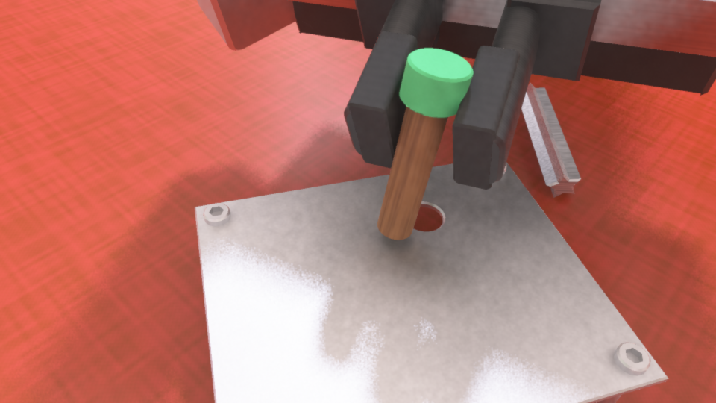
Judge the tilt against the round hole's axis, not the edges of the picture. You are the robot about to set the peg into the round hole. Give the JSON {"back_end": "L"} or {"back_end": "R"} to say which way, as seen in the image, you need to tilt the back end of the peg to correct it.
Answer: {"back_end": "L"}
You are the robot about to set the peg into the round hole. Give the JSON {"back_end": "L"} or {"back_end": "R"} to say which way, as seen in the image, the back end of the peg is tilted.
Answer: {"back_end": "R"}
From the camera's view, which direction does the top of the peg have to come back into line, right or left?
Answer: Left
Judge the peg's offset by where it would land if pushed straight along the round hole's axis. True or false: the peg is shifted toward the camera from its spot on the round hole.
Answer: True
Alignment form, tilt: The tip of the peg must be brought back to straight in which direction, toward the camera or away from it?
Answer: The tip must be brought back 4° away from the camera.
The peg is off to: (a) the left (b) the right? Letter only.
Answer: a
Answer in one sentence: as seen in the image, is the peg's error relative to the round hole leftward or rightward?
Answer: Its error is leftward.
